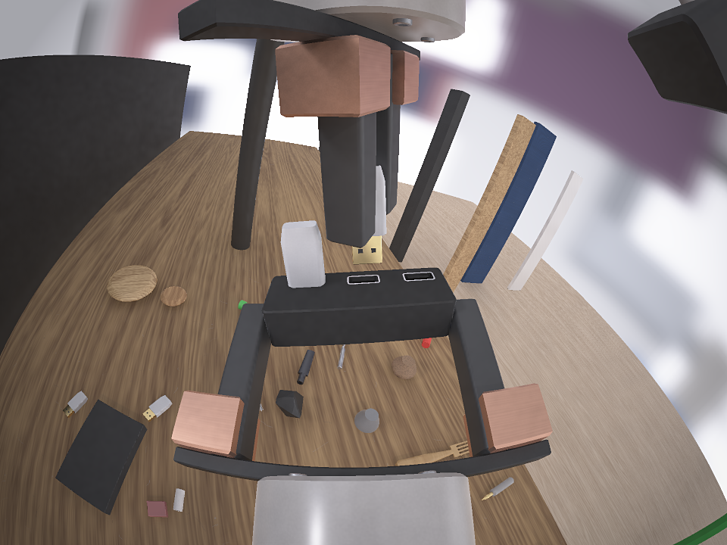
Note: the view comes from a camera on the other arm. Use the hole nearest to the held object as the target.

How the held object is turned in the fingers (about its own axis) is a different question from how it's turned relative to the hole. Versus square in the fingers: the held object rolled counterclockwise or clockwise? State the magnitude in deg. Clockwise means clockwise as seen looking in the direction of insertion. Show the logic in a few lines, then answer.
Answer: Across its tip, its midline runs from x=352, y=262 to x=381, y=261
Square in the fingers, that would run from x=354, y=260 to x=380, y=263
So it's rolled about 27° counterclockwise
=> counterclockwise, 27°

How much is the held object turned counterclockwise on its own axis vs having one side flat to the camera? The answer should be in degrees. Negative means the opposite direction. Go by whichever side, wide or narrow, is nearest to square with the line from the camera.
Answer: 3

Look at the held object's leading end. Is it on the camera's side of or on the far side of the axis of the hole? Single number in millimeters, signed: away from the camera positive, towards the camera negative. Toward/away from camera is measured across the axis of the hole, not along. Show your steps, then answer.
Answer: Tip at x=367, y=262, hole at x=363, y=279
Gap along the axis ≈ 9.0 mm
Pushed straight in, it lands at x=367, y=280
Its miss has a component of 0.8 px towards the camera
Scale that way ≈ 1.27 px/mm
Offset = 0.8 / 1.27 = 0.6 mm
=> -0.6

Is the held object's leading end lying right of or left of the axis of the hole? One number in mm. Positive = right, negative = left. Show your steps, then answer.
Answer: Tip at x=367, y=262, hole at x=363, y=279
Gap along the axis ≈ 9.0 mm
Pushed straight in, it lands at x=367, y=280
Its miss has a component of 4.1 px right
Scale that way ≈ 2.32 px/mm
Offset = 4.1 / 2.32 = 1.8 mm
=> 1.8

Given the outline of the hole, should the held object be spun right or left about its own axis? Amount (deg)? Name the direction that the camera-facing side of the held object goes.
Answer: right, 1°

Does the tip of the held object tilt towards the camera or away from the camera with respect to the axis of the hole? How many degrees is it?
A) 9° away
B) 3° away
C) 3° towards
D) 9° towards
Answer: D

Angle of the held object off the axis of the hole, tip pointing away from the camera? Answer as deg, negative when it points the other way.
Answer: -9

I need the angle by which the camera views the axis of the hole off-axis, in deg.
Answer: 57°

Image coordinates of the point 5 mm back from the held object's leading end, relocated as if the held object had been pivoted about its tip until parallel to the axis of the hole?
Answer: x=367, y=251
